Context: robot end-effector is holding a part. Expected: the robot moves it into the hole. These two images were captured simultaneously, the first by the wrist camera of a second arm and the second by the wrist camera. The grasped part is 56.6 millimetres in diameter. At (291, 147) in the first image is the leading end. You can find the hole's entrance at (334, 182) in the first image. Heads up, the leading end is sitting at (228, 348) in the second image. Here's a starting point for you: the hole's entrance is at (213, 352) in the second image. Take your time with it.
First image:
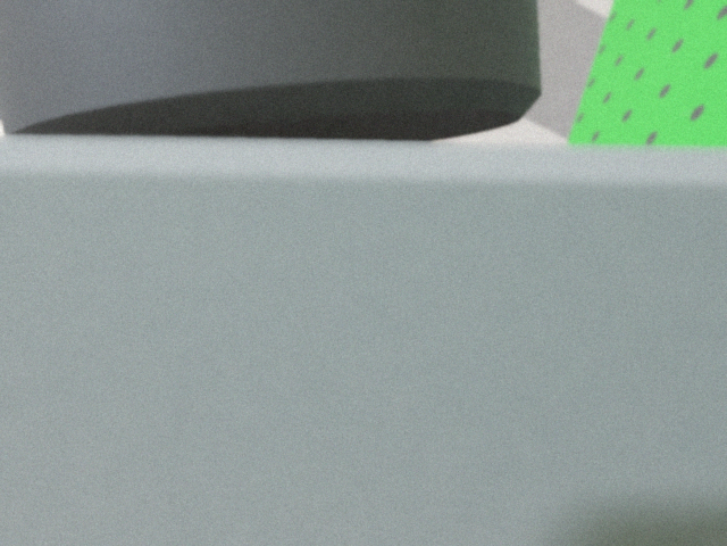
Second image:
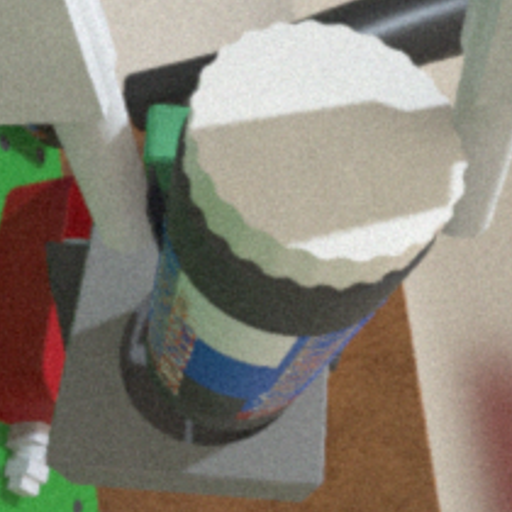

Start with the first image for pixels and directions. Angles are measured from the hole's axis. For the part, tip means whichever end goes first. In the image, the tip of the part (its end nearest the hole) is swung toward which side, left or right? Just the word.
right
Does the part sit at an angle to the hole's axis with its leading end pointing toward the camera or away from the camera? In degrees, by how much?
Away, 0.7 degrees
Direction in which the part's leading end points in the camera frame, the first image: [0.10, 0.98, 0.16]
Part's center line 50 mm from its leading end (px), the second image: (255, 292)
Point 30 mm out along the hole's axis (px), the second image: (214, 323)
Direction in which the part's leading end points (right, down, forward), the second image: [-0.23, 0.44, 0.87]
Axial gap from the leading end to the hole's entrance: 3.9 mm
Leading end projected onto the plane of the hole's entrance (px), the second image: (228, 351)
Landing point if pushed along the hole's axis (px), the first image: (291, 181)
